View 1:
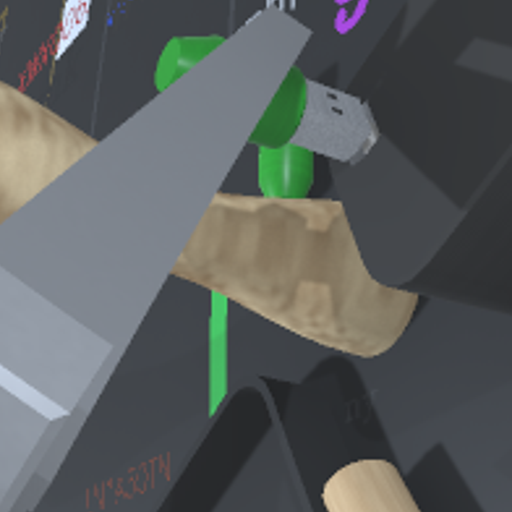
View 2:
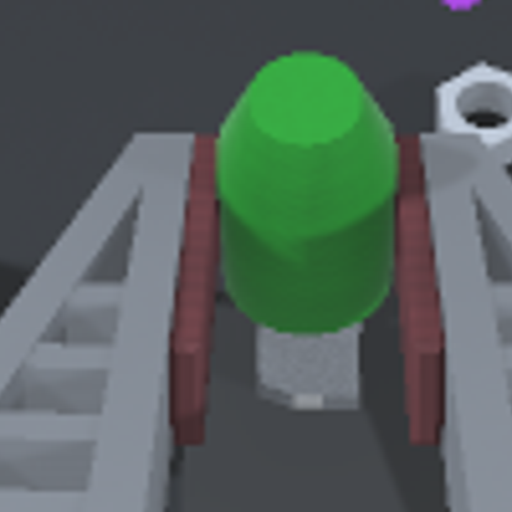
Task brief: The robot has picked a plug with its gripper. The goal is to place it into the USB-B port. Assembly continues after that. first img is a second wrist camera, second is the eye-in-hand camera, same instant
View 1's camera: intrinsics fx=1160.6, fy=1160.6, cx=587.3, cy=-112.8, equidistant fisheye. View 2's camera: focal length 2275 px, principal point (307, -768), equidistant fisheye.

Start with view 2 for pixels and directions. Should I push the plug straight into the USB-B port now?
Yes. It's lined up and straight, so guide it straight in.
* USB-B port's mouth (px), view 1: (359, 135)
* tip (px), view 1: (354, 132)
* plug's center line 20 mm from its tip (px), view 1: (238, 91)
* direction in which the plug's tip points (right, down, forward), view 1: [0.72, 0.40, 0.57]
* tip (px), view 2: (309, 354)
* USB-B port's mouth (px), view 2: (308, 363)
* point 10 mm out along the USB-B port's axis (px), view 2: (306, 292)
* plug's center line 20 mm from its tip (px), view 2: (307, 201)
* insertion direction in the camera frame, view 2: [0.01, 0.87, 0.49]
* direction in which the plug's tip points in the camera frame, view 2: [0.01, 0.88, 0.48]
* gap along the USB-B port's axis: 0.0011 m
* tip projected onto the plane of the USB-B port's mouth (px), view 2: (309, 362)
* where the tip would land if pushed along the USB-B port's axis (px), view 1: (359, 134)
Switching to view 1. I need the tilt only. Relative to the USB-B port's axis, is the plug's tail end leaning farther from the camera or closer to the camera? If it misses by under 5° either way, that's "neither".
neither
